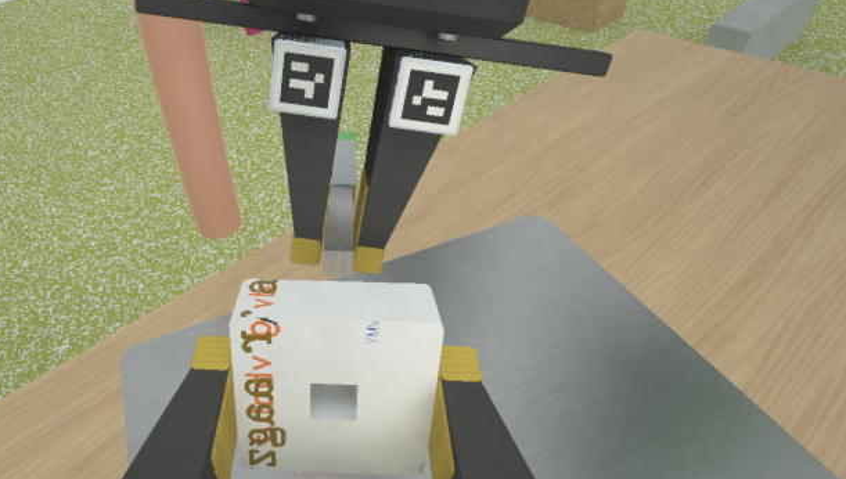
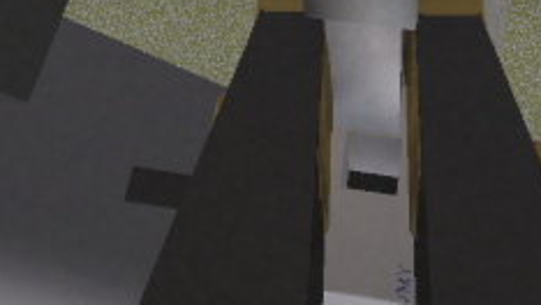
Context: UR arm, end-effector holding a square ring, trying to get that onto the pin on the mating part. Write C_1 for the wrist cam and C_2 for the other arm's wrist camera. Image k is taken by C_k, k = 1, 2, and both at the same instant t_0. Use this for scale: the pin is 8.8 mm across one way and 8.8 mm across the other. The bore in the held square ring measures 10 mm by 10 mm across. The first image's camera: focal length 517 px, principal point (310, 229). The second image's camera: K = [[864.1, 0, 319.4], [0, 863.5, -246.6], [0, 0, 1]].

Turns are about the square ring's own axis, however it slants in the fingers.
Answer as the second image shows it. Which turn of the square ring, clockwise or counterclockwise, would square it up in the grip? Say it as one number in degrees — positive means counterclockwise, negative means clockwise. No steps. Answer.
0
